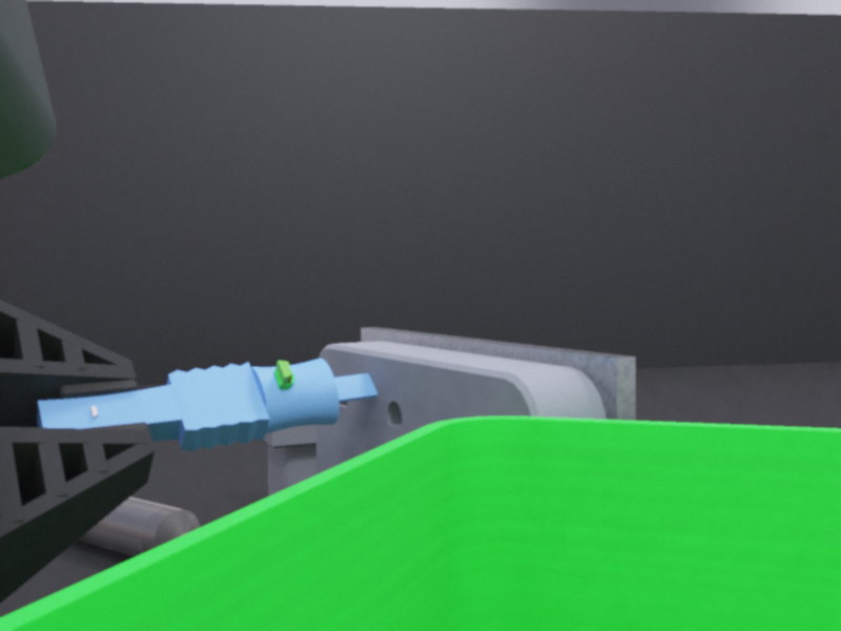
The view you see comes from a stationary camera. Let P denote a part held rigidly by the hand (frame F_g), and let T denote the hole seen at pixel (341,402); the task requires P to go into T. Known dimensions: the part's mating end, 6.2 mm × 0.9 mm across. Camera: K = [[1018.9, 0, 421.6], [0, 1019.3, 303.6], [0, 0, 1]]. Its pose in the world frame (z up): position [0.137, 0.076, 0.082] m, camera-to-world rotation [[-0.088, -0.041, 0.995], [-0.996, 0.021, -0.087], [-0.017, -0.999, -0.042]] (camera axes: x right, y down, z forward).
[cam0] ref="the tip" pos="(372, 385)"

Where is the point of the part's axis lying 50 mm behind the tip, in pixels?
(142, 416)
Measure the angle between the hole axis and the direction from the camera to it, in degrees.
67°
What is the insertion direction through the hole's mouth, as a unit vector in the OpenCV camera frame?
[0.88, -0.04, 0.47]
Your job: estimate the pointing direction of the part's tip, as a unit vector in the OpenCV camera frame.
[0.89, -0.09, 0.45]
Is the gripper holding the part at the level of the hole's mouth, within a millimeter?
Yes
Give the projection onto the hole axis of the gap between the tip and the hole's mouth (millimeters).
0 mm
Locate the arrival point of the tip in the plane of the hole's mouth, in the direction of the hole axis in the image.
(373, 385)
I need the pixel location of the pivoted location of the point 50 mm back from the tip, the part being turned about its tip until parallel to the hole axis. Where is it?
(143, 403)
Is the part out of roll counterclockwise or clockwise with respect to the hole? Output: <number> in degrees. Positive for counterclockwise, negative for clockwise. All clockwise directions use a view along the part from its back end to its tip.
-44
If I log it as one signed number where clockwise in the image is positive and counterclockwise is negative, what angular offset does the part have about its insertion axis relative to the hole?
44°
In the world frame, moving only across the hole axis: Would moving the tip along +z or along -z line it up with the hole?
-z
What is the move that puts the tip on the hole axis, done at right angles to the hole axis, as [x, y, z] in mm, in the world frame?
[16.5, 7.1, -5.9]
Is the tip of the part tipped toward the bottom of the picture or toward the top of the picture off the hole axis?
Up
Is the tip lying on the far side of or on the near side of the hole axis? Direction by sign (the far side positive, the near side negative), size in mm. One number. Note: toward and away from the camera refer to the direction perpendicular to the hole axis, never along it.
-19
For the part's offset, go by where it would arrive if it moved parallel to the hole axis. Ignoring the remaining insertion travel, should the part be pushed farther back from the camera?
Yes.
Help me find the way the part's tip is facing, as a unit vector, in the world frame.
[0.38, -0.92, 0.05]
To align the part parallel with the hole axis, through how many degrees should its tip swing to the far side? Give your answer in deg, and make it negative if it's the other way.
1
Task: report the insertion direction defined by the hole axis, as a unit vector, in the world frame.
[0.39, -0.92, 0.00]
